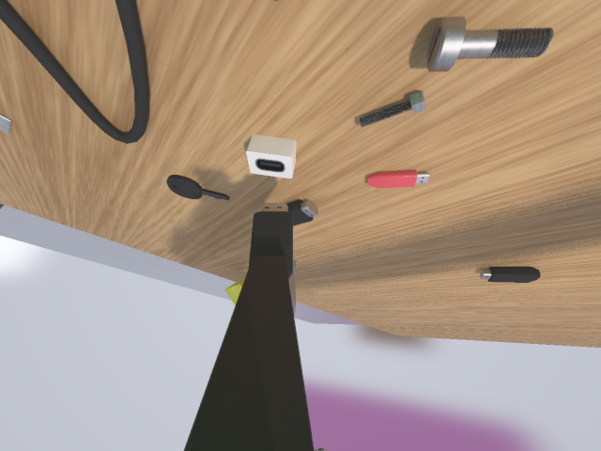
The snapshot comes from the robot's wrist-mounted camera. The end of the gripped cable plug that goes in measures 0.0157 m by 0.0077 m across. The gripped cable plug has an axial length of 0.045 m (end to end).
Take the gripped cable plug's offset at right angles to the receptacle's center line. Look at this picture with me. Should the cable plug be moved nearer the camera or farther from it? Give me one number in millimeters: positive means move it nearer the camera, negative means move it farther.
+6.5 mm
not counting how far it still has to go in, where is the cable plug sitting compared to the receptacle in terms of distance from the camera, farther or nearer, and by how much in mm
farther, 6.5 mm
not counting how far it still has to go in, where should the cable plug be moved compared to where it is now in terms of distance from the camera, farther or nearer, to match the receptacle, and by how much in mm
nearer, 6.5 mm
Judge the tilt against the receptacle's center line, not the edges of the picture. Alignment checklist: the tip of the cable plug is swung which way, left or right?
left
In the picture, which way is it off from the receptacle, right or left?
right
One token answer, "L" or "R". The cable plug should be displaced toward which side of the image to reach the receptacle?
L
